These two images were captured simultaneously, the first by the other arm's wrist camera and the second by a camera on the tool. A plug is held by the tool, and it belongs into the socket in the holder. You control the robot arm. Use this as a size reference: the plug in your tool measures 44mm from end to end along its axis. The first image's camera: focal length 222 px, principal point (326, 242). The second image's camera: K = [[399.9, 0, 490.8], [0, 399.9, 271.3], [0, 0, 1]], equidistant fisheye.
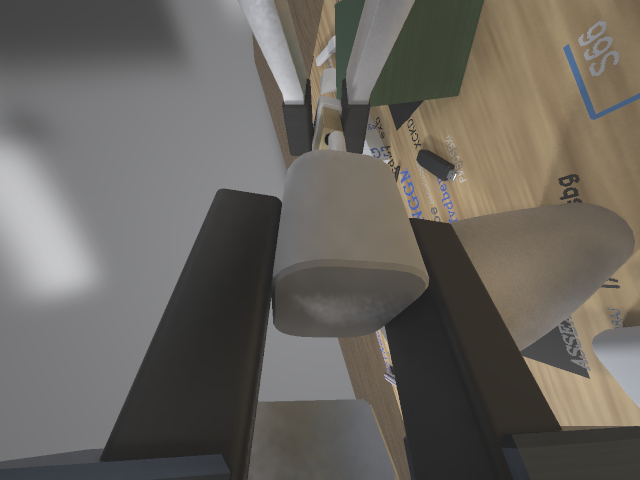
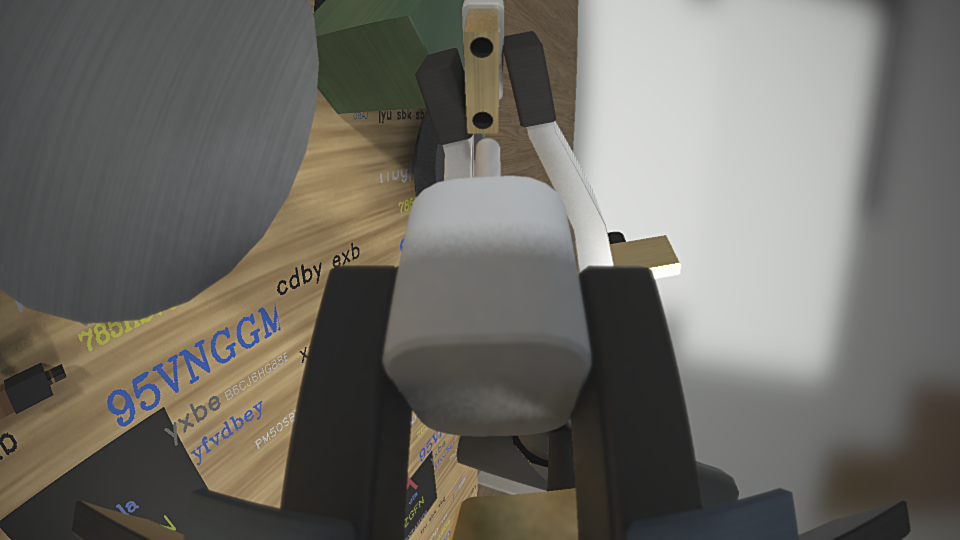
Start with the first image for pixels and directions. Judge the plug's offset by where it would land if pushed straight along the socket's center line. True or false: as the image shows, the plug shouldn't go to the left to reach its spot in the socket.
False

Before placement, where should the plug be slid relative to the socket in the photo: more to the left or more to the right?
It should be slid more to the left.

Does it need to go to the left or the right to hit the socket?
left

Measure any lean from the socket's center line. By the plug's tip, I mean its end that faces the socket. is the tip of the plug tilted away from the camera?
no

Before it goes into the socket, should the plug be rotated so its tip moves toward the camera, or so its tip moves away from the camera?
It should be rotated so its tip moves away from the camera.

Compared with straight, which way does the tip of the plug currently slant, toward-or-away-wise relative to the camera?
Toward the camera

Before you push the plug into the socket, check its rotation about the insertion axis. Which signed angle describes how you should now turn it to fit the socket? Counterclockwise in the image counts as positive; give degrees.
-4°

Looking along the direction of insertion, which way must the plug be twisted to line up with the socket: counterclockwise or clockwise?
clockwise

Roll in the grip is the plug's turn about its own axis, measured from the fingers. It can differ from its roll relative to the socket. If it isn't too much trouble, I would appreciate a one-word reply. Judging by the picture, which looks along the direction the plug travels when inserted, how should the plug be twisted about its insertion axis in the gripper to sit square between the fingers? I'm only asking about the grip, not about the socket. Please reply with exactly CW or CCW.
CW

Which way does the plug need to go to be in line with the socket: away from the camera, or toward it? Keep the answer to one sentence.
It needs to go away from the camera.
